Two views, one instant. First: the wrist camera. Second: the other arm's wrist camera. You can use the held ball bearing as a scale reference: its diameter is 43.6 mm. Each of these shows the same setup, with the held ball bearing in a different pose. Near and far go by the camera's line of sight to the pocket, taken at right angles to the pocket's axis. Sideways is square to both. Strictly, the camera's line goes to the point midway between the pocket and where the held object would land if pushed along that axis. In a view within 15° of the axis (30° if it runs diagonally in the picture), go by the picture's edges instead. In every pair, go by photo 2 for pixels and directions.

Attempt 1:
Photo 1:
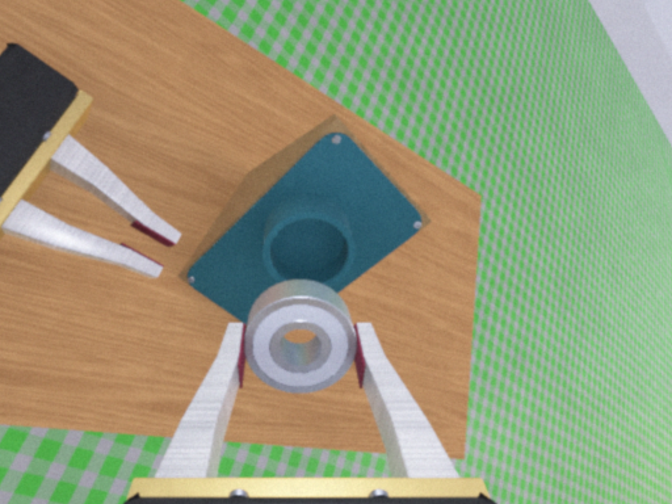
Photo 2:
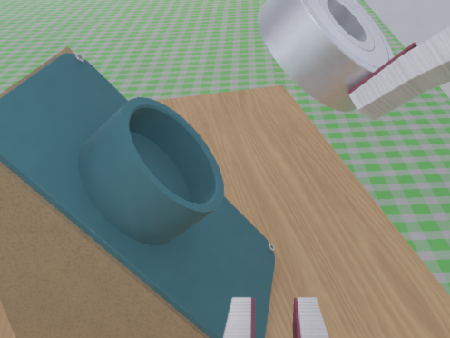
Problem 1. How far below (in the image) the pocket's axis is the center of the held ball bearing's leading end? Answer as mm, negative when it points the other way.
3.7
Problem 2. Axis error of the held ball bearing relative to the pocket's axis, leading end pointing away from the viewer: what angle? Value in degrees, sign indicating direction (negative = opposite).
10.4
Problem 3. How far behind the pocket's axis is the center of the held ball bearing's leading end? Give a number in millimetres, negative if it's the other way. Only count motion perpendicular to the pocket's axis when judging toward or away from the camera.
-7.5

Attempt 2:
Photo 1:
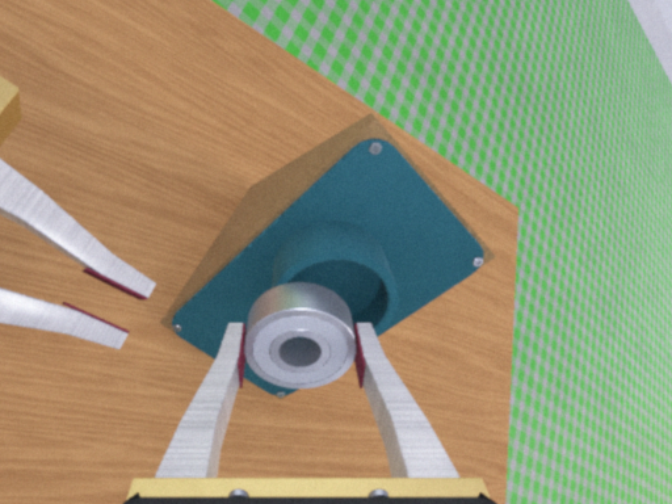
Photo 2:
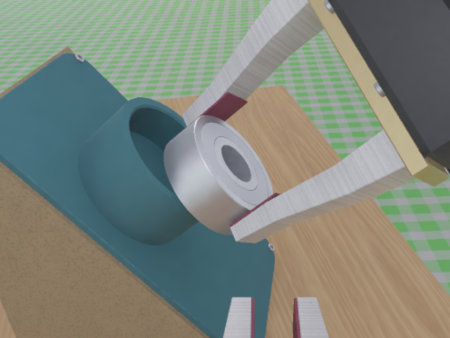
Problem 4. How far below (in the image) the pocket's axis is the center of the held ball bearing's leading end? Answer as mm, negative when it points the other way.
16.7
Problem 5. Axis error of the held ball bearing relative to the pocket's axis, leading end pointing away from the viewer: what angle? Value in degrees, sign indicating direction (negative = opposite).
0.0

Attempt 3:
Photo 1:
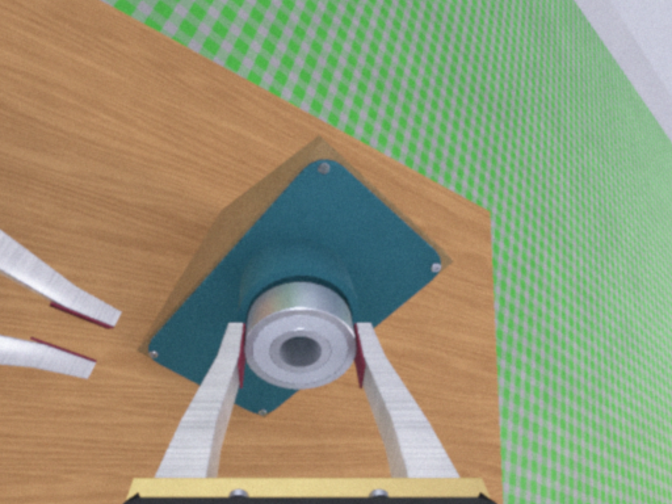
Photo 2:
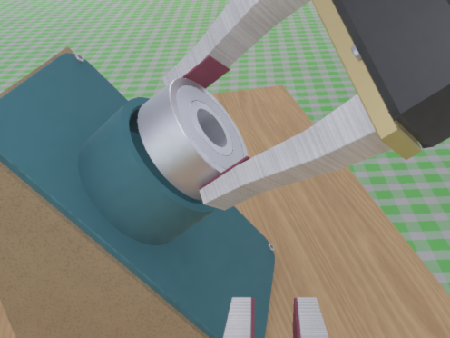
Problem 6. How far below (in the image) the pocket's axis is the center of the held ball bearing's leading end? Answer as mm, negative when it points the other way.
0.1
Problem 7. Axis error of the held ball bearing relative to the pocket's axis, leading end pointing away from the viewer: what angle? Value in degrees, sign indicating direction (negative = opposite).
-0.4
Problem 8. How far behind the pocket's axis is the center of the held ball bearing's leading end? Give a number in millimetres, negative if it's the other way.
-0.1
